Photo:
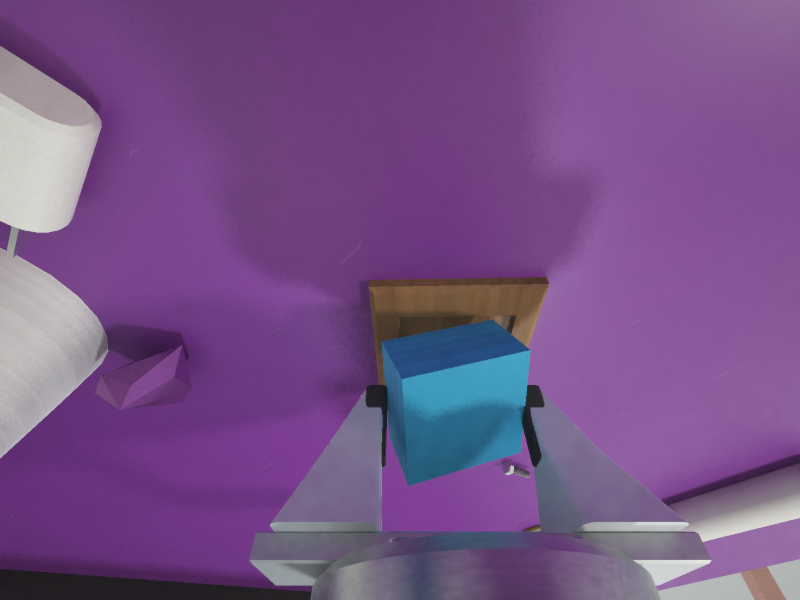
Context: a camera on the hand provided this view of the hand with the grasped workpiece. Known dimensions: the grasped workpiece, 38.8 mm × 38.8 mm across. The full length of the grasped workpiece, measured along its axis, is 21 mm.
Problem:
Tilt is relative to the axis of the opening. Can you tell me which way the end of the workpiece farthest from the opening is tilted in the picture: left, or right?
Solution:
Right
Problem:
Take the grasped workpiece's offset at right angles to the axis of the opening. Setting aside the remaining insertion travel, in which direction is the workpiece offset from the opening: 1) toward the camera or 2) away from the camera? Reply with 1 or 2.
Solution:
1
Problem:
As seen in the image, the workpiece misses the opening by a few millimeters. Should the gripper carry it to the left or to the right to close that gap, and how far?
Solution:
To the right, 6 mm
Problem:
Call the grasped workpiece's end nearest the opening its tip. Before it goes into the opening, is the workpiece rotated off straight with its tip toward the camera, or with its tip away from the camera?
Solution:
It's rotated with its tip away from the camera.
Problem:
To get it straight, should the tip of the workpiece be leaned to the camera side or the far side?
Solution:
Lean it 19° to the camera side.
